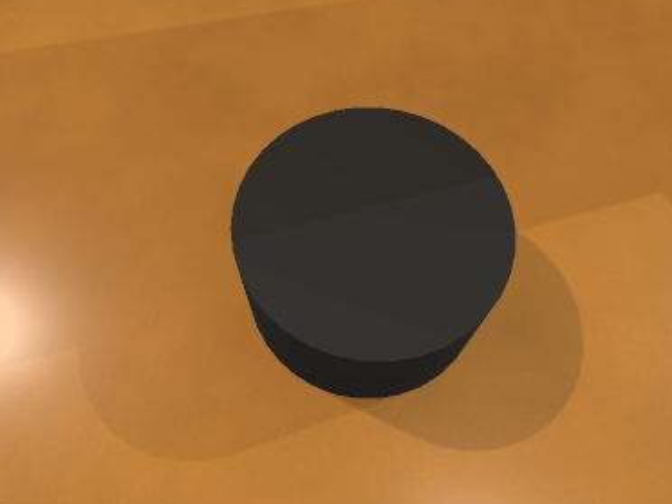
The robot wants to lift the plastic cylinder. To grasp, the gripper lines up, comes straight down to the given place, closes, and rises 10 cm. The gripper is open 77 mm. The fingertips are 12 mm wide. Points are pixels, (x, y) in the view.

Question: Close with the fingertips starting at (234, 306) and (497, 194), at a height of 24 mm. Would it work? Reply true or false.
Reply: true
